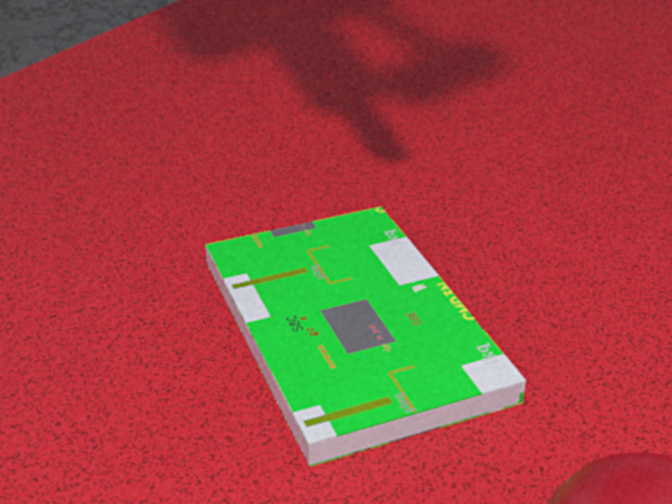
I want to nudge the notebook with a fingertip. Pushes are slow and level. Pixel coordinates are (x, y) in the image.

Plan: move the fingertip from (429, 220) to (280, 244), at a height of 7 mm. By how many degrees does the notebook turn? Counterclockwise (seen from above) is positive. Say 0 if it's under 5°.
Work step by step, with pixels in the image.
In the image, it goes mostly left.
The center of mass is at (350, 317).
The push's line passes above the center of mass.
Pushing left, above the center of mass, turns it counterclockwise.
Answer: 32
